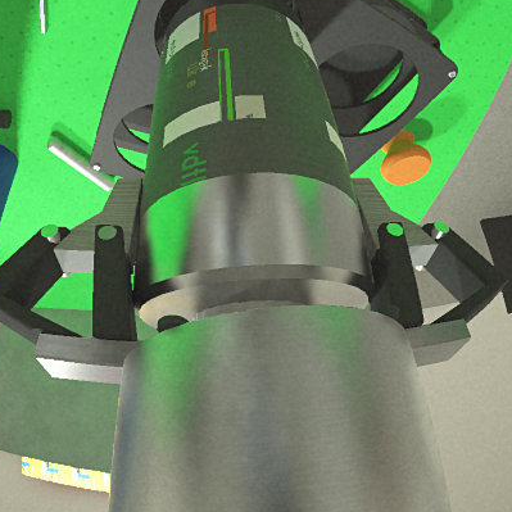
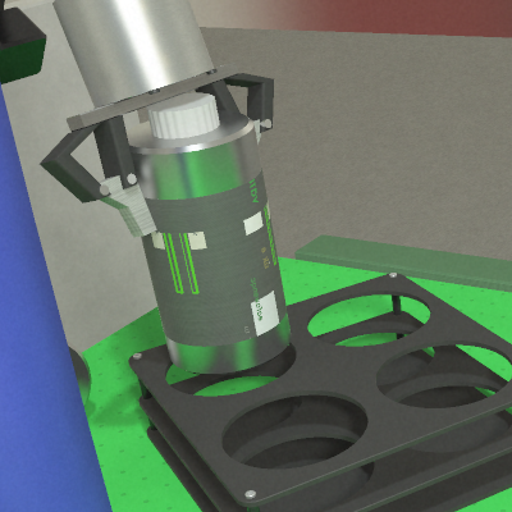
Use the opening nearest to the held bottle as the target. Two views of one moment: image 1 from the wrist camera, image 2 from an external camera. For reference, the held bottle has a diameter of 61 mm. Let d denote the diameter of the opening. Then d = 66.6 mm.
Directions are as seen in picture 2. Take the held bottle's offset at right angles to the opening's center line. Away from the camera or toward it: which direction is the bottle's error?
Away from the camera.
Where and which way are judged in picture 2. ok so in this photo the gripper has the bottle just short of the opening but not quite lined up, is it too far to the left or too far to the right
too far to the right
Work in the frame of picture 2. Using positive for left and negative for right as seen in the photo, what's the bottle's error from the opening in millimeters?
-1.7 mm
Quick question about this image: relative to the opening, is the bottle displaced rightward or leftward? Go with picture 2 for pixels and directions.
It's displaced rightward.
